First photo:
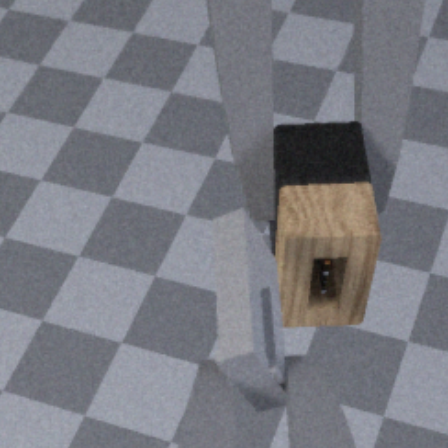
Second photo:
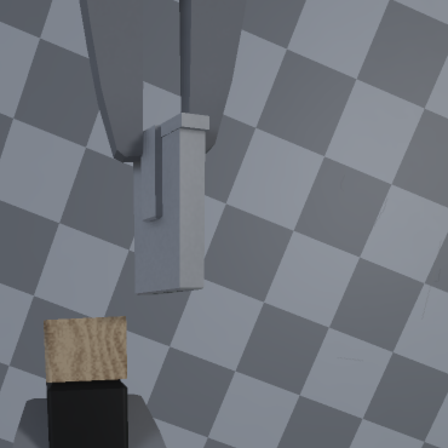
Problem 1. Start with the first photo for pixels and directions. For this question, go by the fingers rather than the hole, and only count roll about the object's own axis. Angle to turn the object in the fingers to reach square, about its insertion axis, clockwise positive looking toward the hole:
+25°
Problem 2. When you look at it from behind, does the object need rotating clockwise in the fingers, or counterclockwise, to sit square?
clockwise
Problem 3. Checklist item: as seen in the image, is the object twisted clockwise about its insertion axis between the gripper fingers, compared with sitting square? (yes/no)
No
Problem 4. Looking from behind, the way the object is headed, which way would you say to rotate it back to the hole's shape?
Clockwise.
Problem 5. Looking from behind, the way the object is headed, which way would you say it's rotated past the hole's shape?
Counterclockwise.
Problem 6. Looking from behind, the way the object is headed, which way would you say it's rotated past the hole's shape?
Counterclockwise.
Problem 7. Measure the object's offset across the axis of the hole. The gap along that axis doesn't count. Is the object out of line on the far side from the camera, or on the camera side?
On the camera side, 17.8 mm.
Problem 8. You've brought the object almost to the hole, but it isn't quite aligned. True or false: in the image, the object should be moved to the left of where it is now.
False
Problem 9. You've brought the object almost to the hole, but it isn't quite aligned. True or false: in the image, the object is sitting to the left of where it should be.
True
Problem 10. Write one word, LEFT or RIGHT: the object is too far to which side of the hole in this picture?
LEFT
